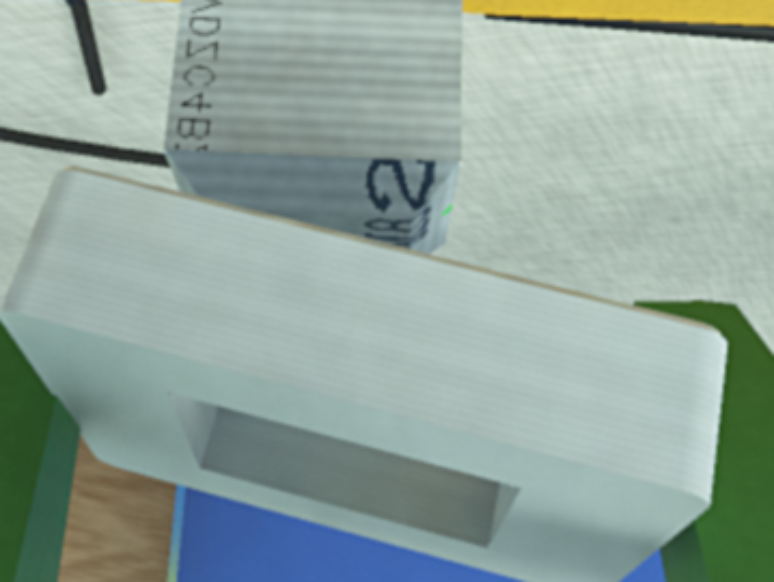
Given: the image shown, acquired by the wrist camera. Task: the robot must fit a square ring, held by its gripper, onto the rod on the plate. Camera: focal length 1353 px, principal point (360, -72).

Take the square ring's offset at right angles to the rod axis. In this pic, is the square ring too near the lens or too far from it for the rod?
Too near

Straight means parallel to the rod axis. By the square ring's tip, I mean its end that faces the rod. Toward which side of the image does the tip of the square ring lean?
Right

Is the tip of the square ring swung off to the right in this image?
Yes.

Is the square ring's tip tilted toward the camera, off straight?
No.

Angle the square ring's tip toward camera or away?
toward

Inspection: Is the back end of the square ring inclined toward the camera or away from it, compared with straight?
The back end is inclined 4° toward the camera.

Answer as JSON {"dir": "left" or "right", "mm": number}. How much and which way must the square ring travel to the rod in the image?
{"dir": "left", "mm": 3.0}

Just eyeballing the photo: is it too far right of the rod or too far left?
It's too far right.

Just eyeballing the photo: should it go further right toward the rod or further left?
It should go further left.
